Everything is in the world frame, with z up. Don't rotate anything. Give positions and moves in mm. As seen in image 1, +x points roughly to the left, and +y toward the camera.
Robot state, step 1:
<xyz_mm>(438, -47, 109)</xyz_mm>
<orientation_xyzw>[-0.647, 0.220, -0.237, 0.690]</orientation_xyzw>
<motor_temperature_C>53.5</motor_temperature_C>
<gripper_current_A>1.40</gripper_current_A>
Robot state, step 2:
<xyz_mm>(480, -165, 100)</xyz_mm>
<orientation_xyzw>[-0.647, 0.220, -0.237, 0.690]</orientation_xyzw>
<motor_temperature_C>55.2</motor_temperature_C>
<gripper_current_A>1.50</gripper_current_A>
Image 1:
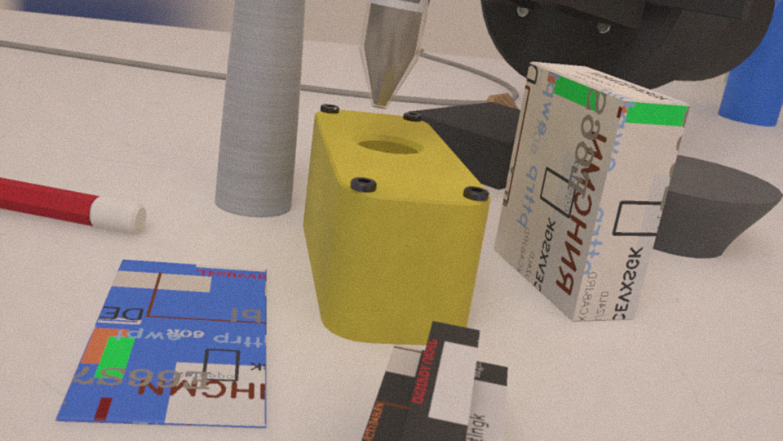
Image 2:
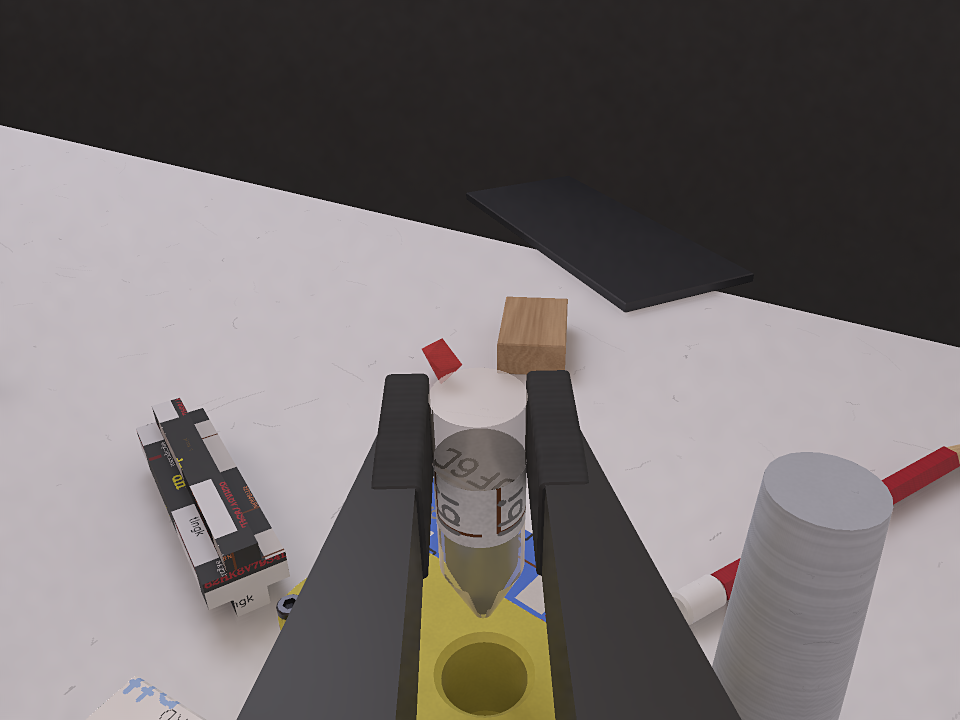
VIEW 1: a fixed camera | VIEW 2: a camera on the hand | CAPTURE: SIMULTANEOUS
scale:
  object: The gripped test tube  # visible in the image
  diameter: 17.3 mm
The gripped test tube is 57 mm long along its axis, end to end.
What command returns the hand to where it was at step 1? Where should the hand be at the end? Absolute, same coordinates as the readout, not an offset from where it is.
(438, -47, 109)

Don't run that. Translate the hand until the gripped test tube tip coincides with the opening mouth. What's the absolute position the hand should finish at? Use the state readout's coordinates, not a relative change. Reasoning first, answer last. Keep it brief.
Now at (480, -165, 100)
Move by (-4, -5, -12)
x: 480 - 4 = 476
y: -165 - 5 = -170
z: 100 - 12 = 88
So: (476, -170, 88)
